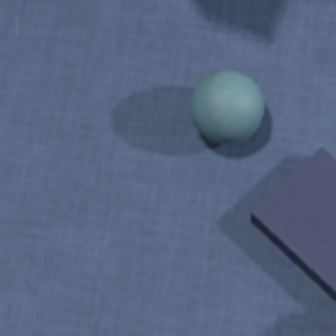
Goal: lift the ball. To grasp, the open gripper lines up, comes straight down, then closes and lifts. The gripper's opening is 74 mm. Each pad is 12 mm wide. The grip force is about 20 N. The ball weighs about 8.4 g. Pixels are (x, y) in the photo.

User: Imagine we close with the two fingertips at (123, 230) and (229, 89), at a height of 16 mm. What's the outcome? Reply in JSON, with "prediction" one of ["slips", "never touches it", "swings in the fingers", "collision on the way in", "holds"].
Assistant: {"prediction": "collision on the way in"}
